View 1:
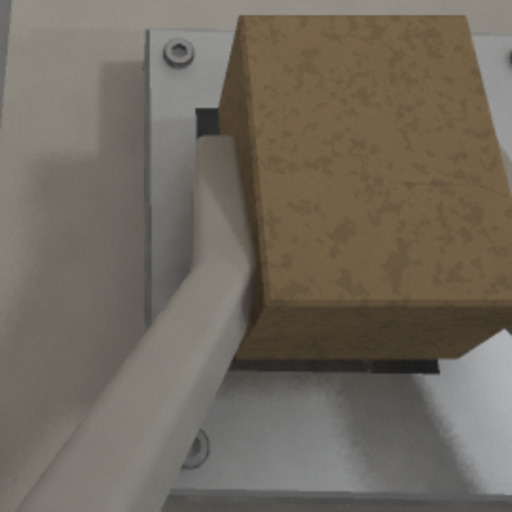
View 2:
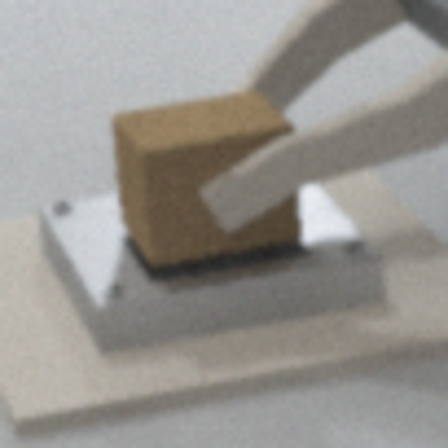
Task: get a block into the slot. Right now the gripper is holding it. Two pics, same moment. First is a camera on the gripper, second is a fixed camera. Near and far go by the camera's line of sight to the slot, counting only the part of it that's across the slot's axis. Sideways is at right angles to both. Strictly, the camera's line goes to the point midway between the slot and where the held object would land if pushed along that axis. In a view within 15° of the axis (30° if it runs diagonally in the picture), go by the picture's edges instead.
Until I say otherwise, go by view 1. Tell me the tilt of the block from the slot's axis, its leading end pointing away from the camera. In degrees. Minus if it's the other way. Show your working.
If it were straight, the block would be seen about 23° from end-on
It's seen about 23° from end-on
Its top leans 23 - 23 = 0°
Answer: 0

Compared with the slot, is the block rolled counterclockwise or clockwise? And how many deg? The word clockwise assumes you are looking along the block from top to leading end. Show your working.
Across its leading end, its midline runs from [229, 225] to [425, 225]
Matched to the slot, that would run from [229, 223] to [426, 226]
So it's rolled about 1° counterclockwise
Answer: 1° counterclockwise

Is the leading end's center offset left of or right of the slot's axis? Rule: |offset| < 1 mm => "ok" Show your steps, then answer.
Leading end at [327, 225], slot at [307, 230]
Gap along the axis ≈ 2.3 mm
Pushed straight in, it lands at [324, 230]
Its miss has a component of 14.4 px right
Scale that way ≈ 7.03 px/mm
Offset = 14.4 / 7.03 = 2.0 mm
Answer: right

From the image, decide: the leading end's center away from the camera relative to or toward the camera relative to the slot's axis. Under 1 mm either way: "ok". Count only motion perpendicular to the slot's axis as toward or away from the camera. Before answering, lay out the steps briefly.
View 1: leading end at [327, 225], slot at [307, 230]
View 2: leading end at [211, 232], slot at [214, 244]
Let g be the gap along the axis, d the offset away from view 1's camera, and s the offset to the right in view 1
s ≈ 2.1 mm
In view 1 it looks 2.2 mm out along the axis: 0.37 g + 0.93 d - 0.02 s = 2.2
In view 2 it looks 3.1 mm out along the axis: 0.93 g + 0.13 d + 0.36 s = 3.1
Solving: g = 2.3 mm, d = 1.5 mm
Answer: away

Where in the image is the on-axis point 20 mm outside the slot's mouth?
[335, 181]

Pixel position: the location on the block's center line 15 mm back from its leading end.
[350, 188]

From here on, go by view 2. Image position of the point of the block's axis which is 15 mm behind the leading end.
[206, 175]

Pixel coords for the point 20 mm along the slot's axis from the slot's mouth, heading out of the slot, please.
[208, 167]

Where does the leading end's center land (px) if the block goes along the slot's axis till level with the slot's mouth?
[211, 241]

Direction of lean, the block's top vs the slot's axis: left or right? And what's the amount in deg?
0°
